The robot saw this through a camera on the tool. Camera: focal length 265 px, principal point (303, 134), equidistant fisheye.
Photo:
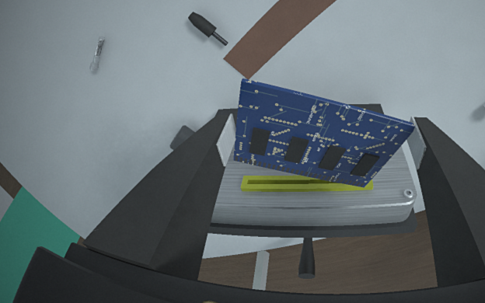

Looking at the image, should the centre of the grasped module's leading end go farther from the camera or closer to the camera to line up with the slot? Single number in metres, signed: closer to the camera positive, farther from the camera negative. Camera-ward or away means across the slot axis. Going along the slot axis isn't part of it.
-0.009

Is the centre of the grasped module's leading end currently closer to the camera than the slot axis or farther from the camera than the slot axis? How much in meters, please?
0.009 m closer

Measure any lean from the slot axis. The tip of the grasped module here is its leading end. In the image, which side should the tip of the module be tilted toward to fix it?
Right

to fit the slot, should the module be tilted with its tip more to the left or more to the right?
right

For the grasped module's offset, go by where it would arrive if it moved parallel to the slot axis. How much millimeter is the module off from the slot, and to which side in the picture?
2 mm to the left

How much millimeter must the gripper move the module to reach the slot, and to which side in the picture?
2 mm to the right

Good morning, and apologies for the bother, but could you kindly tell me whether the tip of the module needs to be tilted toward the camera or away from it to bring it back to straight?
Toward

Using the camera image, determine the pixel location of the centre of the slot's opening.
(306, 181)

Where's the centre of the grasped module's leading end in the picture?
(301, 174)

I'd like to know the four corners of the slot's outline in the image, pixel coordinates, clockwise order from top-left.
(248, 179), (366, 178), (366, 182), (247, 183)

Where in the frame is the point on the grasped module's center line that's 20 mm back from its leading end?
(314, 147)

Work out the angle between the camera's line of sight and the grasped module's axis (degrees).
34

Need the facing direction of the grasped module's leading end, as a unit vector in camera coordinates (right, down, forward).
[-0.25, 0.62, 0.75]

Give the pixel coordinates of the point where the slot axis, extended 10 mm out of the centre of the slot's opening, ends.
(305, 168)

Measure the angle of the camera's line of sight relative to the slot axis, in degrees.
40

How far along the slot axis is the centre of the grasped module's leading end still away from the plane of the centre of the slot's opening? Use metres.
0.016 m

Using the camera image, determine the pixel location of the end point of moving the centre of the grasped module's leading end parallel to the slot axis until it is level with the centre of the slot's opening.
(303, 196)
